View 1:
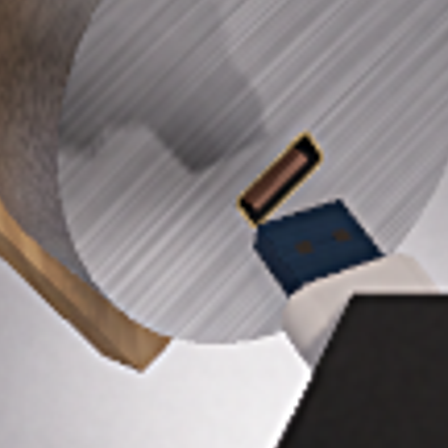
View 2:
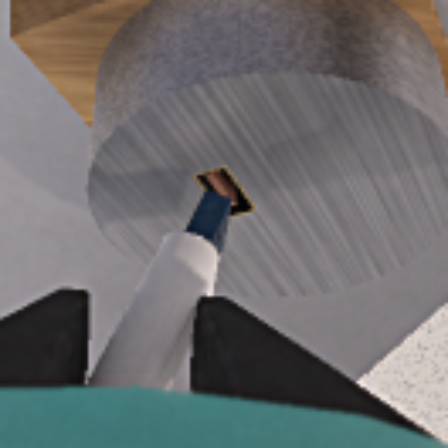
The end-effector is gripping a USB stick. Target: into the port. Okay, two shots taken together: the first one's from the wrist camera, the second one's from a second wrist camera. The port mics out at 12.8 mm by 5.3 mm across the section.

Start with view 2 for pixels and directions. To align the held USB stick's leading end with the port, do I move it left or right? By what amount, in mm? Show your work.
Tip at (215, 217), port at (225, 193)
Gap along the axis ≈ 7.6 mm
Pushed straight in, it lands at (215, 180)
Its miss has a component of 10.1 px left
Scale that way ≈ 5.99 px/mm
Offset = 10.1 / 5.99 = 1.7 mm
Final answer: right, 1.7 mm
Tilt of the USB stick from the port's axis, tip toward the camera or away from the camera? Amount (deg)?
away, 8 deg
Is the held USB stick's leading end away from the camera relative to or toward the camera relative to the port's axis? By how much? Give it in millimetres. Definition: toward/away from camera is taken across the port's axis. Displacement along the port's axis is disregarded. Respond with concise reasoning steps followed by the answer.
View 2: tip at (215, 217), port at (225, 193)
View 1: tip at (296, 222), port at (280, 179)
Let g be the gap along the axis, d the offset away from view 2's camera, and s the offset to the right in view 2
s ≈ -1.7 mm
In view 2 it looks 4.0 mm out along the axis: 0.8 g + 0.6 d = 4.0
In view 1 it looks 3.7 mm across the axis (down is positive): -0.73 d - 0.69 s = 3.7
Solving: g = 7.6 mm, d = -3.5 mm
Final answer: toward, 3.5 mm
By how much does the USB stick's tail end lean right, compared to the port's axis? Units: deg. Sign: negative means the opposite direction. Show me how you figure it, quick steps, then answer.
Tip at (215, 217)
30 mm back along its center line: (144, 359)
If it were straight, that would be at (214, 385)
The difference has a component of 70.1 px left
At about 6.88 px/mm, that's 70.1 / 6.88 = 10.2 mm
Its tail end leans asin(10.2 / 30) = 20° that way, so its tip points right
Final answer: -20
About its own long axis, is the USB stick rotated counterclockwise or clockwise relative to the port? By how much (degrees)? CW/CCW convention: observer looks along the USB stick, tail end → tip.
clockwise, 29 deg
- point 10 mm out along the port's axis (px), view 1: (329, 206)
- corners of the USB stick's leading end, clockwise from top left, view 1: (256, 223), (340, 197), (334, 221), (251, 248)
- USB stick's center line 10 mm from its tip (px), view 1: (338, 278)
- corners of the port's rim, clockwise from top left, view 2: (195, 175), (224, 167), (254, 209), (226, 216)
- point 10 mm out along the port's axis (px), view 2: (226, 242)
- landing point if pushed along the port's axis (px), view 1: (260, 201)
